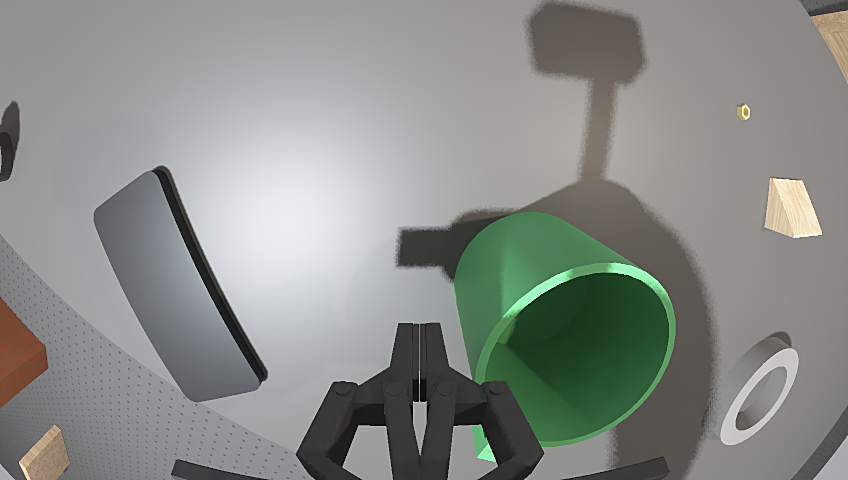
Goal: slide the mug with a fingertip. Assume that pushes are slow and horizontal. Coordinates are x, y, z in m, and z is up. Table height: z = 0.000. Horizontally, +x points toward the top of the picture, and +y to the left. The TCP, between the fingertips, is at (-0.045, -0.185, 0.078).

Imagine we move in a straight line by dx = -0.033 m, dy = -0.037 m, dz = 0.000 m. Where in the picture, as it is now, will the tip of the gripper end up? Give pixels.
(509, 401)

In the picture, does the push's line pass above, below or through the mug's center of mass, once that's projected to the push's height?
Below it

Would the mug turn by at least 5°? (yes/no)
yes

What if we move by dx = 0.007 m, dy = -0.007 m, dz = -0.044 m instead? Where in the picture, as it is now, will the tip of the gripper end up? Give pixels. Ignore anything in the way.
(434, 275)

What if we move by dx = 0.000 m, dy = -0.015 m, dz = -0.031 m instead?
(452, 300)

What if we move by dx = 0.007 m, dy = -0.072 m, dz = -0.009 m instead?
(595, 300)

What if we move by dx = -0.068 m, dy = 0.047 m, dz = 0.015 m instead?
(311, 479)
